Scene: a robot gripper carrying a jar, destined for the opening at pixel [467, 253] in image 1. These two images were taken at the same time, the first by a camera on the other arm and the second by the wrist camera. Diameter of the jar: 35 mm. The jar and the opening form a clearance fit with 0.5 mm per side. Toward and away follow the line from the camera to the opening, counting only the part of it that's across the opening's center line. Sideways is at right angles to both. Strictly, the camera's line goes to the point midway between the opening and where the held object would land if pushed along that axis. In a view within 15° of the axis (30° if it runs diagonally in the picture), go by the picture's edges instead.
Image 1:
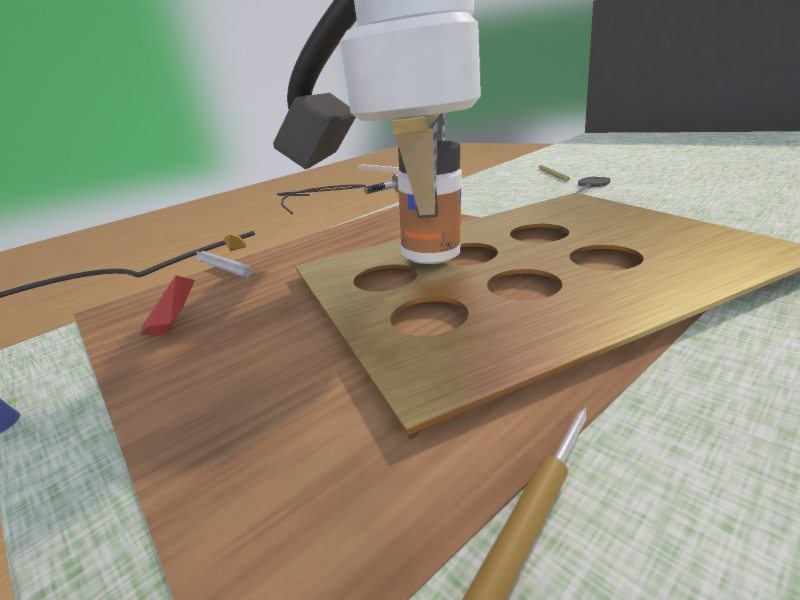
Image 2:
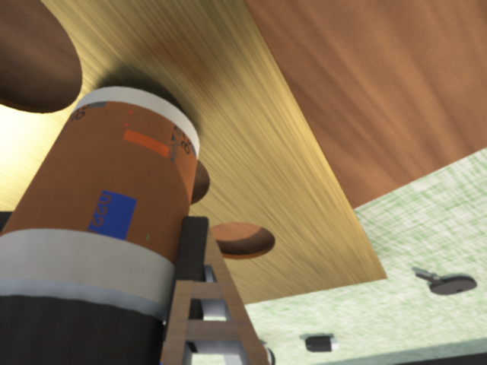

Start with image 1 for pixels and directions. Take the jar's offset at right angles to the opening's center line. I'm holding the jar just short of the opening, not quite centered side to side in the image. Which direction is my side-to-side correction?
Rightward.

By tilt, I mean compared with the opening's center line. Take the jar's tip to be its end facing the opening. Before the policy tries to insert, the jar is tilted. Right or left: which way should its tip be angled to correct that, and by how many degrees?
Right, 4.2 degrees

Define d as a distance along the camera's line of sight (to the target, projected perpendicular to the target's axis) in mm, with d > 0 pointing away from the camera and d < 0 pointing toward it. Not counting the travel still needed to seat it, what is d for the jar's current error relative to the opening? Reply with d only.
0.7
